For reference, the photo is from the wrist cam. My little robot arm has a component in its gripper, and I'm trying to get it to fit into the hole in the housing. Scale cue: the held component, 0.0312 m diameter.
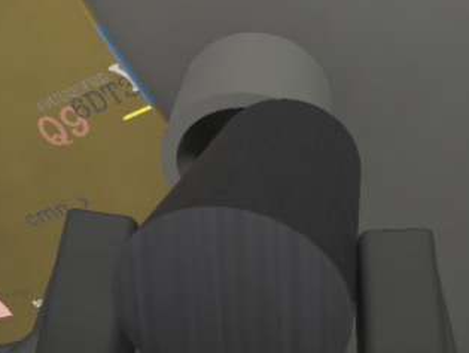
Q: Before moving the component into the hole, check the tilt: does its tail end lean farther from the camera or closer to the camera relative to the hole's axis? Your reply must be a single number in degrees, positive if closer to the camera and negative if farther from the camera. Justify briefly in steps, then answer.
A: Tip at (286, 167)
50 mm back along its center line: (243, 275)
If it were straight, that would be at (280, 344)
The difference has a component of 55.3 px closer to the camera
At about 4.28 px/mm, that's 55.3 / 4.28 = 12.9 mm
Its tail end leans asin(12.9 / 50) = 15° that way, so its tip points farther from the camera
Answer: 15
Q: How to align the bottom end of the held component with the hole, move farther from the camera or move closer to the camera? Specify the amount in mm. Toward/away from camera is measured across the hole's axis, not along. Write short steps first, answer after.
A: Tip at (286, 167), hole at (247, 166)
Gap along the axis ≈ 6.6 mm
Pushed straight in, it lands at (286, 151)
Its miss has a component of 19.5 px closer to the camera
Scale that way ≈ 3.59 px/mm
Offset = 19.5 / 3.59 = 5.4 mm
Answer: 5.4 mm farther
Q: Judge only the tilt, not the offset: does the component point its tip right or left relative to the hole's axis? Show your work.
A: Tip at (286, 167)
50 mm back along its center line: (243, 275)
If it were straight, that would be at (280, 344)
The difference has a component of 42.6 px left
At about 7.03 px/mm, that's 42.6 / 7.03 = 6.1 mm
Its tail end leans asin(6.1 / 50) = 7° that way, so its tip points right
Answer: Right
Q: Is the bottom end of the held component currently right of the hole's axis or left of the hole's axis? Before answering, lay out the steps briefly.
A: Tip at (286, 167), hole at (247, 166)
Gap along the axis ≈ 6.6 mm
Pushed straight in, it lands at (286, 151)
Its miss has a component of 38.0 px right
Scale that way ≈ 4.59 px/mm
Offset = 38.0 / 4.59 = 8.3 mm
Answer: Right
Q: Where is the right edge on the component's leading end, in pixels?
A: (360, 175)
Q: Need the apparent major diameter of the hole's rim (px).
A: 143
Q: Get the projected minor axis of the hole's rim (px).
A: 110
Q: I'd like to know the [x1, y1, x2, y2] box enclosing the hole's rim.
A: [176, 107, 318, 219]
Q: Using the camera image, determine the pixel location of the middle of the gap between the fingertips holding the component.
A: (249, 245)
